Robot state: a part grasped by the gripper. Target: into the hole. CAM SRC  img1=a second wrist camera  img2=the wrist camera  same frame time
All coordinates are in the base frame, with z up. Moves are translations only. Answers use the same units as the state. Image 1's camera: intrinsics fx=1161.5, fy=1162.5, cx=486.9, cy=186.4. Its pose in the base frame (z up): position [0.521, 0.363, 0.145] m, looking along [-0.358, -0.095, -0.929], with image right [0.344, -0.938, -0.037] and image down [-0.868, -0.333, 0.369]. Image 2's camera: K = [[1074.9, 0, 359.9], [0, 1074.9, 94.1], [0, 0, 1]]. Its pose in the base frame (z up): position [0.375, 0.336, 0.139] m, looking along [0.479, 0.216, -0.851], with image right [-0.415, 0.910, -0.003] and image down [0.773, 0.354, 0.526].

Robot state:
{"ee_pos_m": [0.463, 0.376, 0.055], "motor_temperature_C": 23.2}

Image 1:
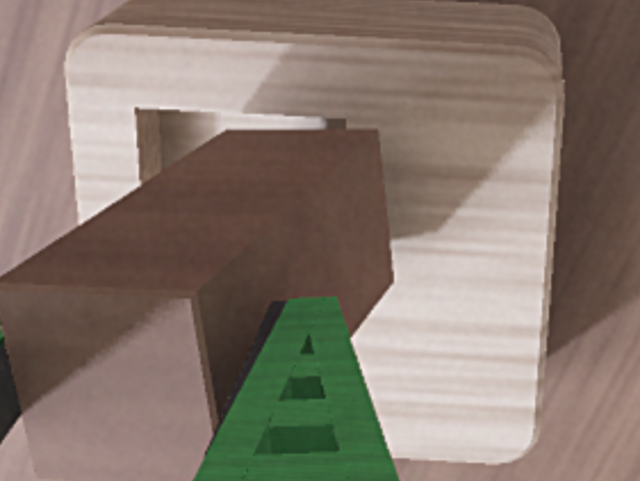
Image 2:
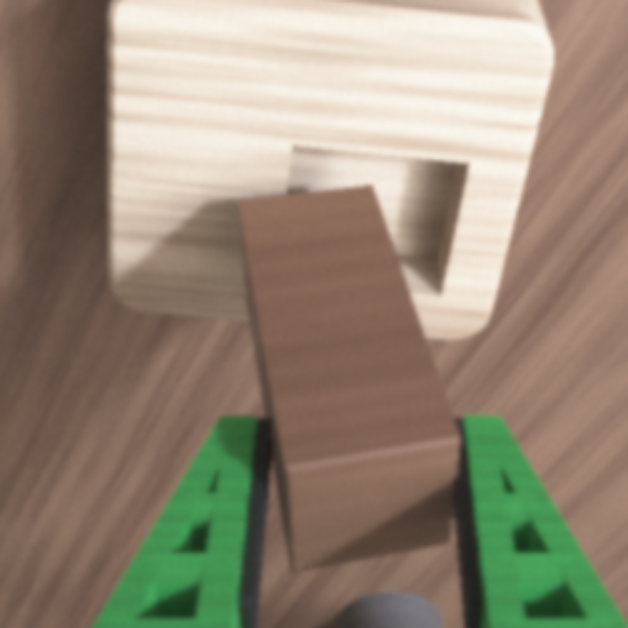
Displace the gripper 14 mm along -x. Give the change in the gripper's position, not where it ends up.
[-0.014, 0.000, 0.000]

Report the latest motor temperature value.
23.2 C

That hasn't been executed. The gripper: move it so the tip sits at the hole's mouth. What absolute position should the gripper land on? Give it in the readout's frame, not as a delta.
[0.458, 0.383, 0.053]
